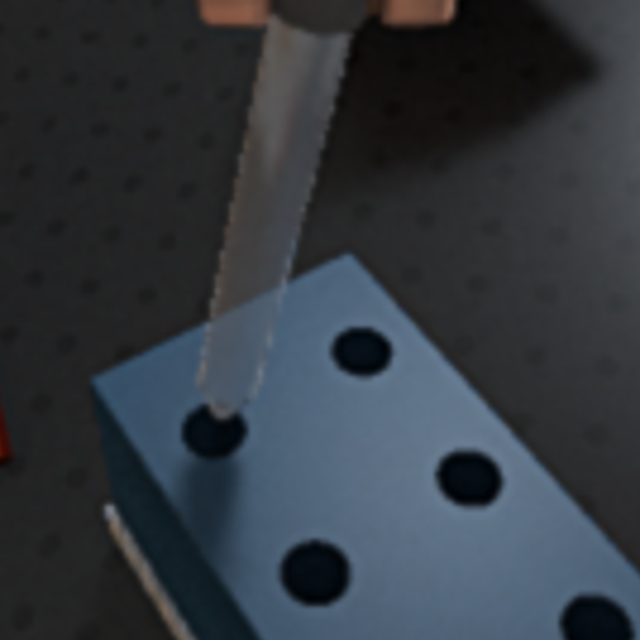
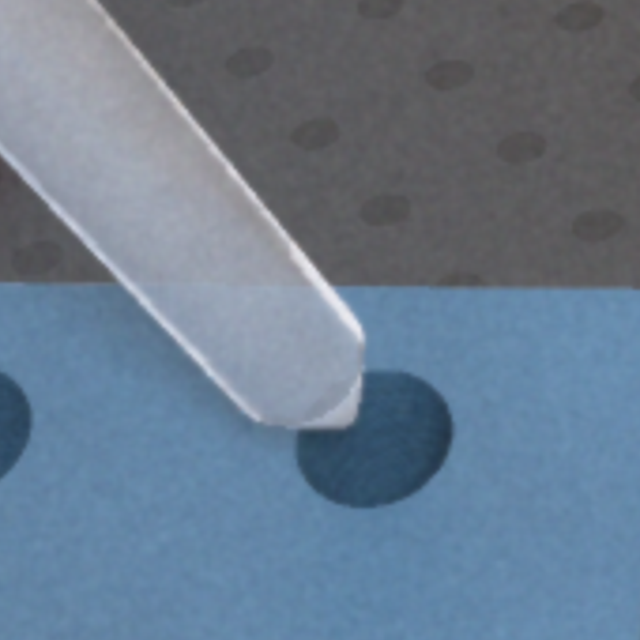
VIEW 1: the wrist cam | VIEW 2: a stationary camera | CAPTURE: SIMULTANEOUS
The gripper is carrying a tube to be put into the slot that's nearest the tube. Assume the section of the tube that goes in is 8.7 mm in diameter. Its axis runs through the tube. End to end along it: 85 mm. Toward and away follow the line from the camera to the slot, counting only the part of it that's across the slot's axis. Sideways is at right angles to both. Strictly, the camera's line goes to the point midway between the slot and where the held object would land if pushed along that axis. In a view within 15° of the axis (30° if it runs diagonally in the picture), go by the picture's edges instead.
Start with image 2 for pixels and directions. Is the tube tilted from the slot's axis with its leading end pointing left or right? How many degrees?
right, 8°

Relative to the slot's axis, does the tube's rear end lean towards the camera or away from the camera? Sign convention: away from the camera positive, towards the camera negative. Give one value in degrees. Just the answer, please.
-5

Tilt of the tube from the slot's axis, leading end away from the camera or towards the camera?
away

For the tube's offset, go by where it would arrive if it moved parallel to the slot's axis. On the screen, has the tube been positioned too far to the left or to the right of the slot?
It has been positioned too far to the left.

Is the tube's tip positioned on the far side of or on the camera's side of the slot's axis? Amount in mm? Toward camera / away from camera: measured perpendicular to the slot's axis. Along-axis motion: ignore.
0 mm
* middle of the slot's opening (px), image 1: [214, 430]
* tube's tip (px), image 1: [221, 413]
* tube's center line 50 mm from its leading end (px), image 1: [277, 169]
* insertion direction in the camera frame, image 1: [-0.04, 0.66, 0.75]
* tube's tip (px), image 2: [340, 411]
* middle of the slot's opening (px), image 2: [374, 438]
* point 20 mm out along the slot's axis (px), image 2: [286, 258]
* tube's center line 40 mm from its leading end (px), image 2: [64, 95]
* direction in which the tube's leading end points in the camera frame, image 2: [0.18, 0.31, 0.93]
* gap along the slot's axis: 5 mm
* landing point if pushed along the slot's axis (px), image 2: [360, 451]
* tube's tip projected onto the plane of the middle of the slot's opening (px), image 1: [222, 431]
